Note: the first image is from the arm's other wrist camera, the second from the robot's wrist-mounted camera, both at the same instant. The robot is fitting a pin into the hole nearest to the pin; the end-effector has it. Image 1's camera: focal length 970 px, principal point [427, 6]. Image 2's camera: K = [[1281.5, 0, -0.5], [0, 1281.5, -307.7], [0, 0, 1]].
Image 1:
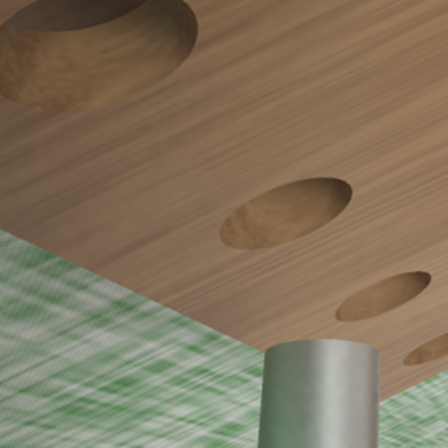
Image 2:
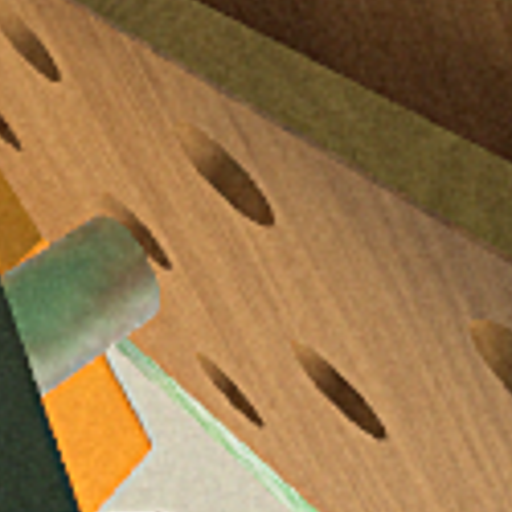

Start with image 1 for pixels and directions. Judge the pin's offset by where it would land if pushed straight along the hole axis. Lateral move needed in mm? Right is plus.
1.0 mm
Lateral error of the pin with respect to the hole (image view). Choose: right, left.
Left
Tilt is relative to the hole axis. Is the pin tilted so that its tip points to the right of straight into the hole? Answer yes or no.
yes
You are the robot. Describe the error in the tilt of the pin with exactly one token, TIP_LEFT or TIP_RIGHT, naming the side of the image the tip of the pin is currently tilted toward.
TIP_RIGHT
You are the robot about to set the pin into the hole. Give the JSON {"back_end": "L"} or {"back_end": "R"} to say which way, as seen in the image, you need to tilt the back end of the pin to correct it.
{"back_end": "R"}
